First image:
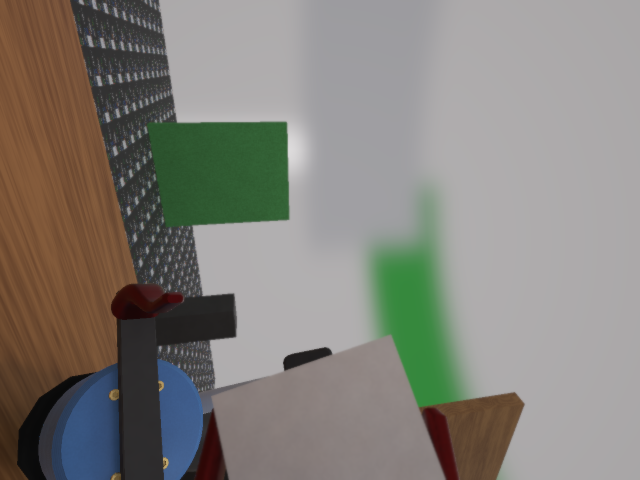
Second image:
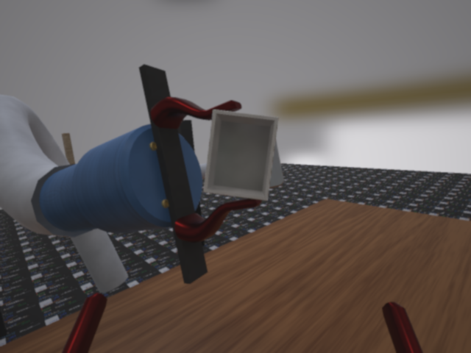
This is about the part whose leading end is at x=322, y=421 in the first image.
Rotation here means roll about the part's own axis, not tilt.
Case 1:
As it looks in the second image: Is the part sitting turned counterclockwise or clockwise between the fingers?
clockwise
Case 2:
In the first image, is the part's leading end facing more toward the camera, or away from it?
away
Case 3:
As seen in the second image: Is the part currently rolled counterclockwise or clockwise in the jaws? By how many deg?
clockwise, 19 degrees
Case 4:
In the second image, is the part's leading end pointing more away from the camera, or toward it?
toward
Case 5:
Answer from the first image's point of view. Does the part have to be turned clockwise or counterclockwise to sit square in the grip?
clockwise
